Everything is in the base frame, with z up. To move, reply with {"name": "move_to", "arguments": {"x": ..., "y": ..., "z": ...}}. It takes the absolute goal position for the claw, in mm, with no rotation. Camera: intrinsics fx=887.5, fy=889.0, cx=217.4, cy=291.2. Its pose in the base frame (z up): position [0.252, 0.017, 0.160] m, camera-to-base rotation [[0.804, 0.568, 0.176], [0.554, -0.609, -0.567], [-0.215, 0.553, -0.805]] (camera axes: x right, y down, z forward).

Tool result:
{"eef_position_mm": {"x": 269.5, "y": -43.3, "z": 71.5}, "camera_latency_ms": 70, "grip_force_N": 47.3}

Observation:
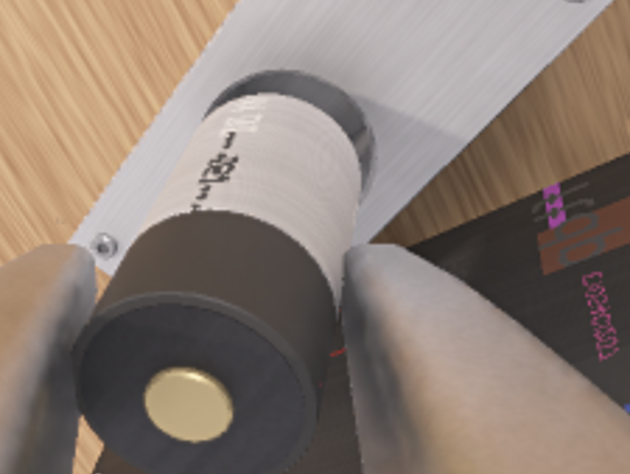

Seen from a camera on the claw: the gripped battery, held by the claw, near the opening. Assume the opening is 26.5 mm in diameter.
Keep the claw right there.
{"name": "move_to", "arguments": {"x": 269.5, "y": -43.3, "z": 71.5}}
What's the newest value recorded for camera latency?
70 ms
